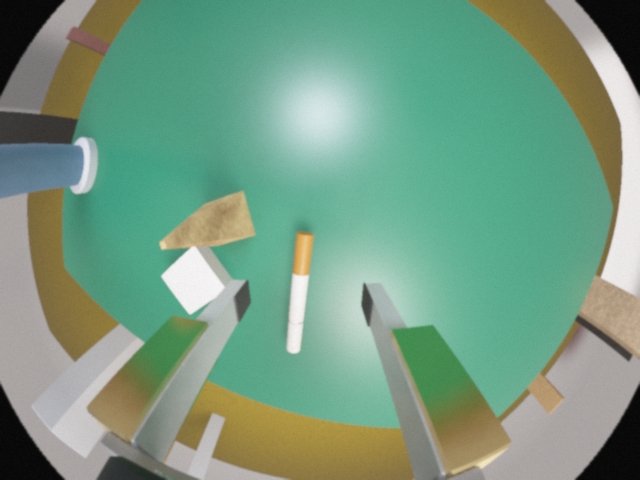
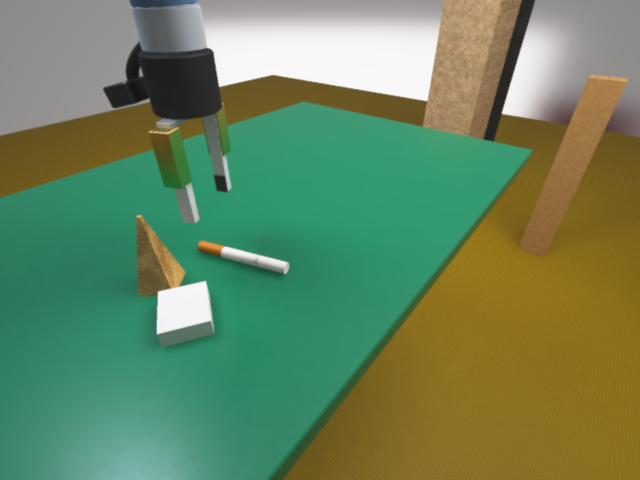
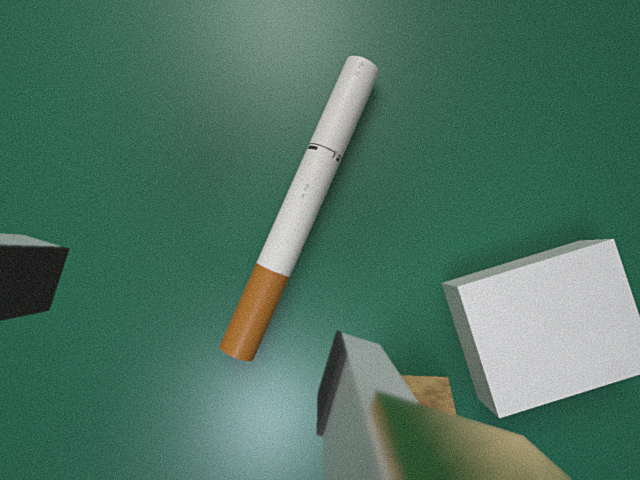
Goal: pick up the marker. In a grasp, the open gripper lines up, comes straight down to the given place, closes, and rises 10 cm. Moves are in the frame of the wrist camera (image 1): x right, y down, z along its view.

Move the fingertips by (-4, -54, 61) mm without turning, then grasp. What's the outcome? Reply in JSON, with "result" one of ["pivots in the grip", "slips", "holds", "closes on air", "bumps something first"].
{"result": "closes on air"}
